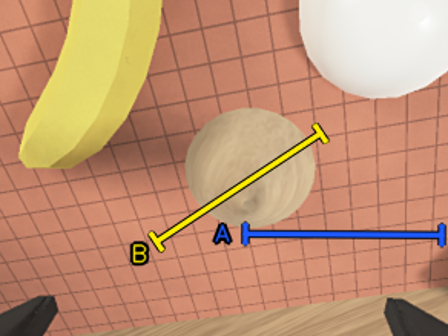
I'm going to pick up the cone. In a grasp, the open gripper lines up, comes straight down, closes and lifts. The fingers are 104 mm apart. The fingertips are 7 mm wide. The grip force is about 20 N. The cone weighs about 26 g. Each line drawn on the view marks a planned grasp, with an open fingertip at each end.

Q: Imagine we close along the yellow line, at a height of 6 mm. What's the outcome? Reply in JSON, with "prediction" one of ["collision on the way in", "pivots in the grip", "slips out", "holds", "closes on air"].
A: {"prediction": "slips out"}
